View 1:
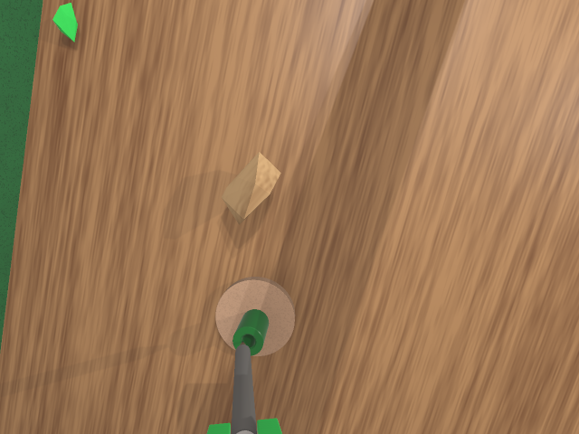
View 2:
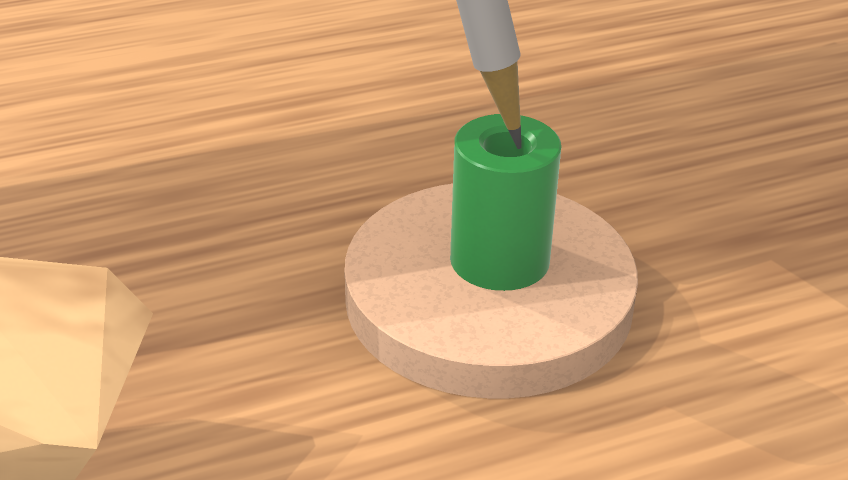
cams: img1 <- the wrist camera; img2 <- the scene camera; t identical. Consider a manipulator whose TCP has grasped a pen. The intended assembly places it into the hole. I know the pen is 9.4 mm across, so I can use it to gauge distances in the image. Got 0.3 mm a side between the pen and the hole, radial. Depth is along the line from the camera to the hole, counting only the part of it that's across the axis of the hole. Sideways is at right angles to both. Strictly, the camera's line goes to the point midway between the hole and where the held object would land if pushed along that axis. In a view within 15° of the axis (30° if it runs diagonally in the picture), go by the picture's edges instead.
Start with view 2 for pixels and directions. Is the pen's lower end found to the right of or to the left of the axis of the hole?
right
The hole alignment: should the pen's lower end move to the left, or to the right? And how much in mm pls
left, 2.4 mm
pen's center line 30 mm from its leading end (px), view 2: [485, 15]
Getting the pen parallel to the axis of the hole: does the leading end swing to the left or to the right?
left
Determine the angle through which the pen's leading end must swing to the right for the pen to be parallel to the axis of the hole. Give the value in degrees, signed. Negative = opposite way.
-16
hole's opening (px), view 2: [507, 140]
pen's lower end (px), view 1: [242, 341]
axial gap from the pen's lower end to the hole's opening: 0.3 mm
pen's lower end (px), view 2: [519, 147]
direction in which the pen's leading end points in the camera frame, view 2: [0.25, 0.80, 0.54]
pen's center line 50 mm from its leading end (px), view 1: [243, 371]
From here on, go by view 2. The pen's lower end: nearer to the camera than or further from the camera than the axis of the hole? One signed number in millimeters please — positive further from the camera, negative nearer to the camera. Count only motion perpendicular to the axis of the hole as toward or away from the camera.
-2.7
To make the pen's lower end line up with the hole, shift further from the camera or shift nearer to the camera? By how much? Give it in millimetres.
further, 2.7 mm
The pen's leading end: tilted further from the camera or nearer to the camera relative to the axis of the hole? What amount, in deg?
nearer, 2°
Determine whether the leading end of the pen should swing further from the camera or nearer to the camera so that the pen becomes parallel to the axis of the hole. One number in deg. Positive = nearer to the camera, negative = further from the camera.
-2
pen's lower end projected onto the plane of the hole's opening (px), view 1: [242, 341]
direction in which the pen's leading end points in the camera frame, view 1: [-0.13, 0.07, 0.99]
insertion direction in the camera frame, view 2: [-0.02, 0.79, 0.61]
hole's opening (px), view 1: [247, 341]
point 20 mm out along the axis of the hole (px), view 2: [513, 55]
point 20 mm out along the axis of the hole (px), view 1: [241, 357]
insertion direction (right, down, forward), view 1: [0.08, -0.12, 0.99]
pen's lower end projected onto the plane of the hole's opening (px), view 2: [519, 148]
